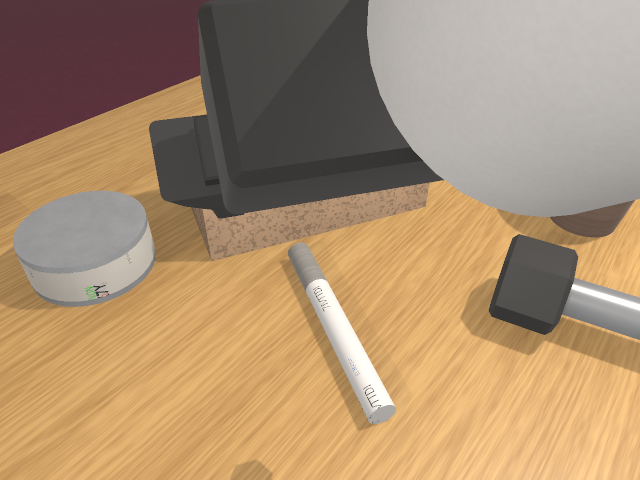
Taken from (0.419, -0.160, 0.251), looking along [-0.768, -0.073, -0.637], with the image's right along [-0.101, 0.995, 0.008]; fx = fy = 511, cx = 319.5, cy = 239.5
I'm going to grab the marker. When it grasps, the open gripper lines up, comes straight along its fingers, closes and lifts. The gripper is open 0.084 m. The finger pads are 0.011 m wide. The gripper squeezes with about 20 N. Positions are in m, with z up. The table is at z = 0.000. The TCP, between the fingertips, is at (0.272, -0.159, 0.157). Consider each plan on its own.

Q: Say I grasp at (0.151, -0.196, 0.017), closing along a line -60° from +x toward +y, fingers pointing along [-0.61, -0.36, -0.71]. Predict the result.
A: It slips out of the fingers as they lift.

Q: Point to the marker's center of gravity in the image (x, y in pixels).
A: (333, 319)

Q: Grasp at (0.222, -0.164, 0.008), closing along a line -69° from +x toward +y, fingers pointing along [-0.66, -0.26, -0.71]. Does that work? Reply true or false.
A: true

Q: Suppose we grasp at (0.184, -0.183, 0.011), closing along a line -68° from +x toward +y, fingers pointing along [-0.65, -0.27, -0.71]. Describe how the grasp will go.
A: It's held firmly, and lifts cleanly.

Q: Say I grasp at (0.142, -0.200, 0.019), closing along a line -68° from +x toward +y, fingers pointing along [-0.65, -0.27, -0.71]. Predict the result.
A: It slips out as the fingers close.

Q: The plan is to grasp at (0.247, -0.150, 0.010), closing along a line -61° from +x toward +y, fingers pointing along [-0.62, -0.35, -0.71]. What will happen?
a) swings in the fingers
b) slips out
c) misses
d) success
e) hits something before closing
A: d

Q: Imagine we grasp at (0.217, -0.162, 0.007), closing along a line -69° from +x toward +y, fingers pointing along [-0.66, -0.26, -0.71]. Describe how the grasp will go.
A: It's held firmly, and lifts cleanly.

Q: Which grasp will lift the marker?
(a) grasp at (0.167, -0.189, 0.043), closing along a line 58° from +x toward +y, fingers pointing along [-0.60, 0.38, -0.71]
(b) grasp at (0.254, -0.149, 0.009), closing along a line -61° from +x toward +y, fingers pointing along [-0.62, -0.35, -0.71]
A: (b)
